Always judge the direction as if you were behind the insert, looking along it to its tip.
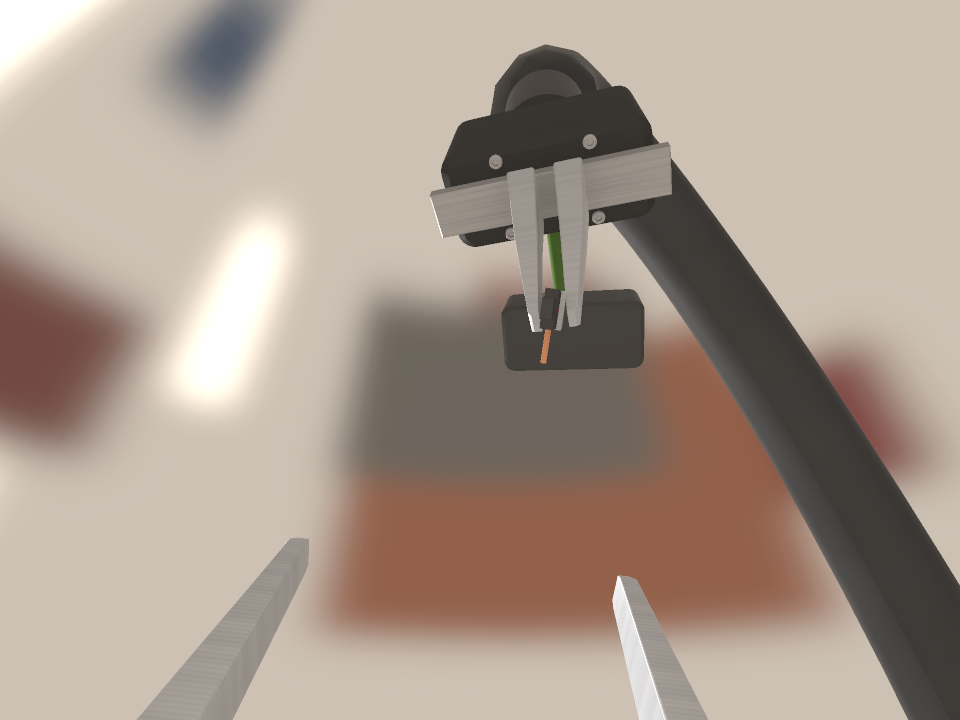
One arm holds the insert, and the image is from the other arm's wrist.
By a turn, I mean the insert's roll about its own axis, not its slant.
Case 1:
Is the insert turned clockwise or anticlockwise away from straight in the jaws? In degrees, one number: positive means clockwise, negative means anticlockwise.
-17
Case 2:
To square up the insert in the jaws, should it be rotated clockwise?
Yes
